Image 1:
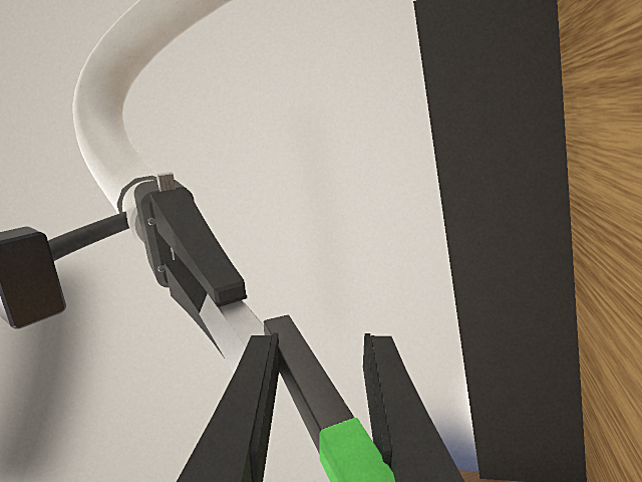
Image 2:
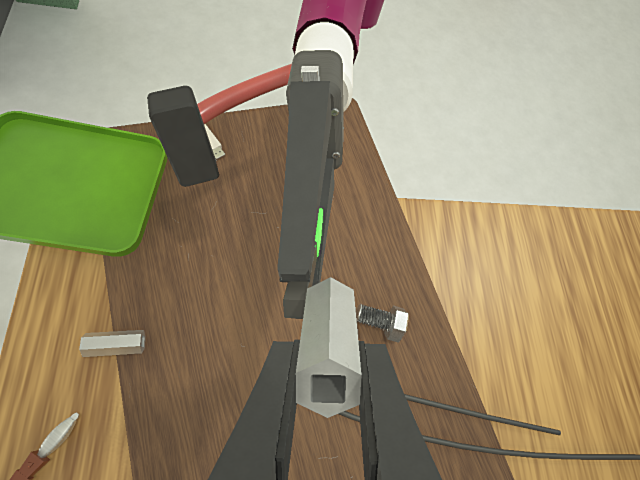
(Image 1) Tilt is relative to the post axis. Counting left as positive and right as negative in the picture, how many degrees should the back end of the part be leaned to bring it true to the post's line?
-8°

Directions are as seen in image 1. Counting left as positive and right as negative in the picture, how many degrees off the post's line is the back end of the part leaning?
8°

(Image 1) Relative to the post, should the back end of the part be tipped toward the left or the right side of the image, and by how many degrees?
Toward the right side, 8 degrees

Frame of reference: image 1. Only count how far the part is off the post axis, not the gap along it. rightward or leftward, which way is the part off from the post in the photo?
leftward

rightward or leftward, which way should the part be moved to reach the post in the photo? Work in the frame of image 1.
rightward

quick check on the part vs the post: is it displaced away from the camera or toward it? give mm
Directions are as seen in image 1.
away from the camera, 12.1 mm

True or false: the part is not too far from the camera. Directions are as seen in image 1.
False

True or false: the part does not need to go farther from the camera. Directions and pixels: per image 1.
True
